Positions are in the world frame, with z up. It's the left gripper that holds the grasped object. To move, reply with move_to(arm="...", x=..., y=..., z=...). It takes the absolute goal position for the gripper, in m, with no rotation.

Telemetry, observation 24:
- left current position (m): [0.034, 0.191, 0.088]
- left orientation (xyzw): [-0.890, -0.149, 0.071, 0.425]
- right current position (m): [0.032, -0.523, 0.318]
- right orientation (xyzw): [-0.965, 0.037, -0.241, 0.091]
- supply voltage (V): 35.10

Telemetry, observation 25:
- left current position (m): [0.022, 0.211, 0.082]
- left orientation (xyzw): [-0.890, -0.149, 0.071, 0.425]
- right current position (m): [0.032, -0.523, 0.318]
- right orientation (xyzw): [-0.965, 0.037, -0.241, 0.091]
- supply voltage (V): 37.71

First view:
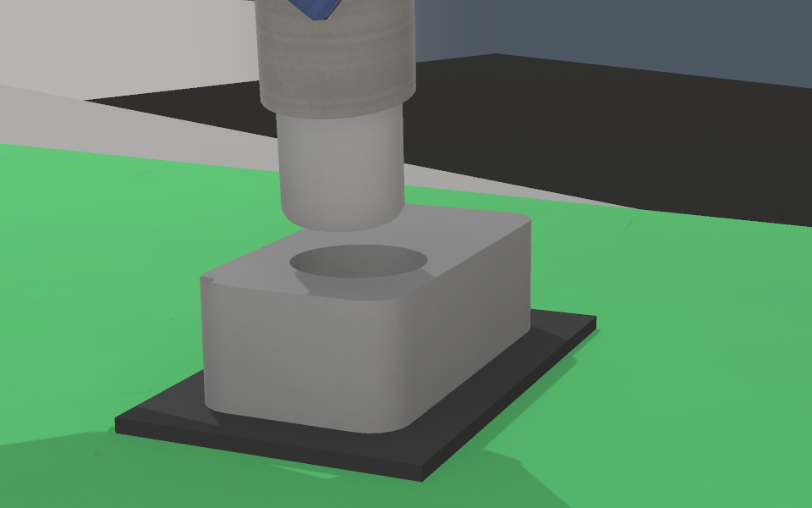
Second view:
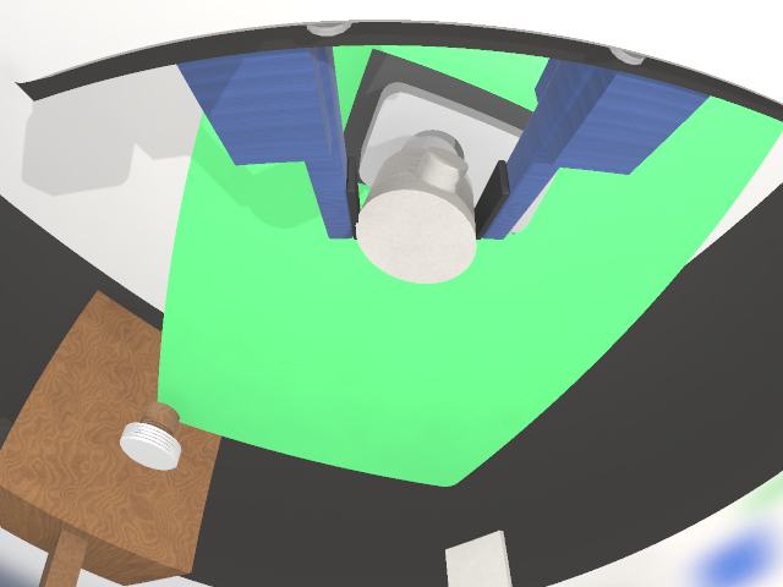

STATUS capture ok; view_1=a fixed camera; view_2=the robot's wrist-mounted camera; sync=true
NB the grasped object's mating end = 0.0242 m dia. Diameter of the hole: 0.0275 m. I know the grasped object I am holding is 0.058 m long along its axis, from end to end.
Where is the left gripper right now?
[0.022, 0.211, 0.082]
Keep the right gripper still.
move_to(arm="right", x=0.032, y=-0.523, z=0.318)
